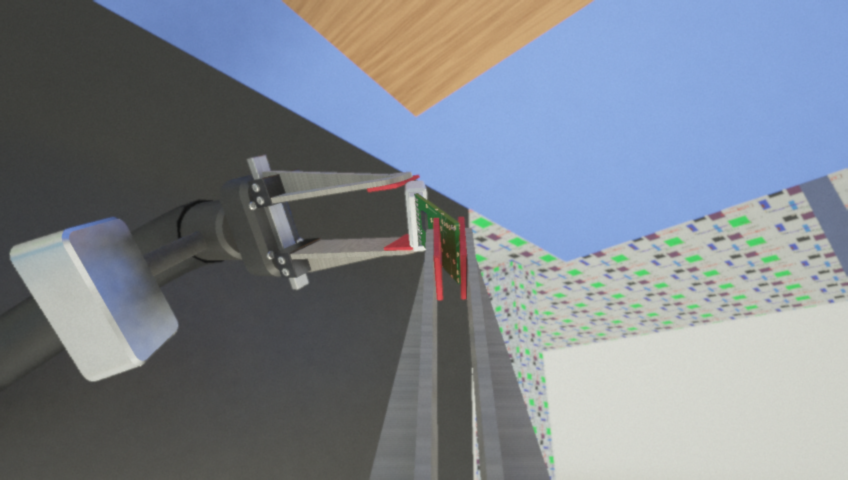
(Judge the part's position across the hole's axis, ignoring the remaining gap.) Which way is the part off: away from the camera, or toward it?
toward

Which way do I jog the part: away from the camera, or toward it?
away

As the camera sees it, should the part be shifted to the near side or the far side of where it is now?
the far side

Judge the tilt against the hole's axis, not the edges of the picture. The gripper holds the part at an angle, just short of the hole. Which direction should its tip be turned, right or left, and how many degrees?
Right, 16 degrees

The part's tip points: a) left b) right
a

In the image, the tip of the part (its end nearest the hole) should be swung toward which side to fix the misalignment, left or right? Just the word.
right
